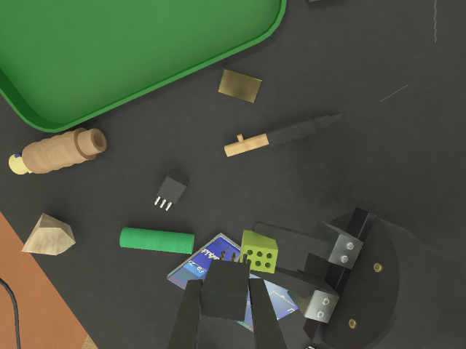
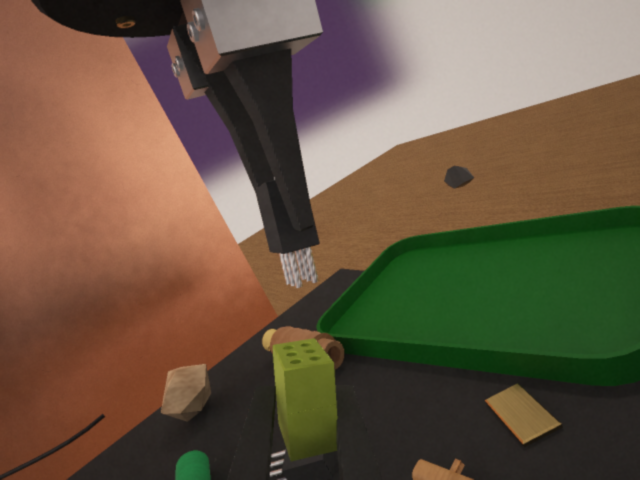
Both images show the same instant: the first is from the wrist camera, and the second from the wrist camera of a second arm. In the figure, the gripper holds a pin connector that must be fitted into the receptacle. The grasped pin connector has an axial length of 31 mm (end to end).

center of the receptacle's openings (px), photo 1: (258, 259)
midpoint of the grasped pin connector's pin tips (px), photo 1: (233, 259)
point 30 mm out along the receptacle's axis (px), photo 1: (262, 288)
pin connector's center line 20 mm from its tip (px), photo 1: (227, 286)
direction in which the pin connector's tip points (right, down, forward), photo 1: [0.15, -0.24, 0.96]
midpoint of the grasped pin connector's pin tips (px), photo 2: (302, 282)
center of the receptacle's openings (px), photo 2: (300, 352)
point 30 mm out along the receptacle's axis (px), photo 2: (293, 242)
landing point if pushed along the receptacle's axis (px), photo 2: (305, 334)
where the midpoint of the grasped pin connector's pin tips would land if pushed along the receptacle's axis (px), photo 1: (235, 246)
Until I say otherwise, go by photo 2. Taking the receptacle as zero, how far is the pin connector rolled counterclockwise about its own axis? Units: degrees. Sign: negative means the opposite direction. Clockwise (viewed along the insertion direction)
+5
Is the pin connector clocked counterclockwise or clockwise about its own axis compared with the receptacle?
counterclockwise
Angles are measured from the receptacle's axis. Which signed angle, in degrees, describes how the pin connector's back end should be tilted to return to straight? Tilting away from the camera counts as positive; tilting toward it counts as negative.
-2°
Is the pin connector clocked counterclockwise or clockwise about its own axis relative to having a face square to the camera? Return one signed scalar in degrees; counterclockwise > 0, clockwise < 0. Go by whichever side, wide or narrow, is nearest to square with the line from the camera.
+16
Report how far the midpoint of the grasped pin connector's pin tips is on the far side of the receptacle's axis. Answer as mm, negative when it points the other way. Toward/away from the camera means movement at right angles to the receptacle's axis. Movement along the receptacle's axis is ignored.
+13.7
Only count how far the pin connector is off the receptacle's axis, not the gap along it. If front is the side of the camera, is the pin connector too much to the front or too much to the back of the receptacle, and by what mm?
Too much to the back, 13.7 mm.
